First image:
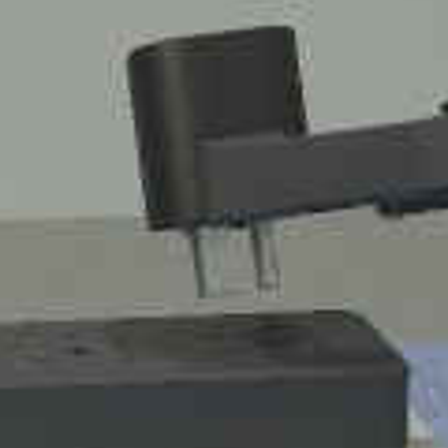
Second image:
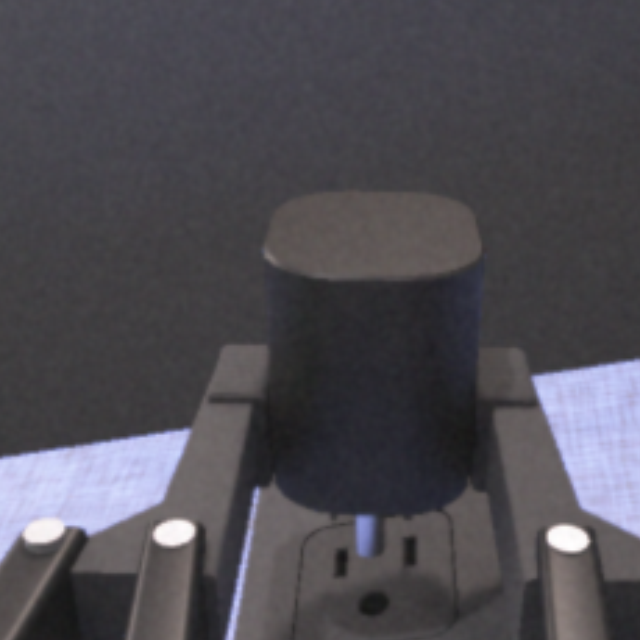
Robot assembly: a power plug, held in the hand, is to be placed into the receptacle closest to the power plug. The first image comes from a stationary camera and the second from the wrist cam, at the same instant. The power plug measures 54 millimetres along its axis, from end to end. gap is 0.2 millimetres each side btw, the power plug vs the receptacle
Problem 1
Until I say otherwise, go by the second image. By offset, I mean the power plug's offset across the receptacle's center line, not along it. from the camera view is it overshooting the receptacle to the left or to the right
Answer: to the right
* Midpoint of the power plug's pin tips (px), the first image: [241, 292]
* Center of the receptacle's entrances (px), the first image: [244, 344]
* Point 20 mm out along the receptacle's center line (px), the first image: [244, 253]
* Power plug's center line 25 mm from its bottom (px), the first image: [225, 176]
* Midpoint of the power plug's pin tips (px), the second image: [370, 528]
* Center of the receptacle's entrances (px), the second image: [374, 577]
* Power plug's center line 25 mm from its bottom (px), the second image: [372, 401]
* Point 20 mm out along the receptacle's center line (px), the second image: [345, 492]
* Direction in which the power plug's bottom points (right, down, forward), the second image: [-0.01, 0.88, 0.47]
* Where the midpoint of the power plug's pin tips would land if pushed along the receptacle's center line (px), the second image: [386, 574]
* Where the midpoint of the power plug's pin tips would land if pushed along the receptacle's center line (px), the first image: [240, 341]
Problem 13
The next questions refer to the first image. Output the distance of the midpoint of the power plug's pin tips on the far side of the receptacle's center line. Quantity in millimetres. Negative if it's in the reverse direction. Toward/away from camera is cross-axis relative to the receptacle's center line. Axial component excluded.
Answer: 2
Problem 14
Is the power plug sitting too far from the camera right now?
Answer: Yes
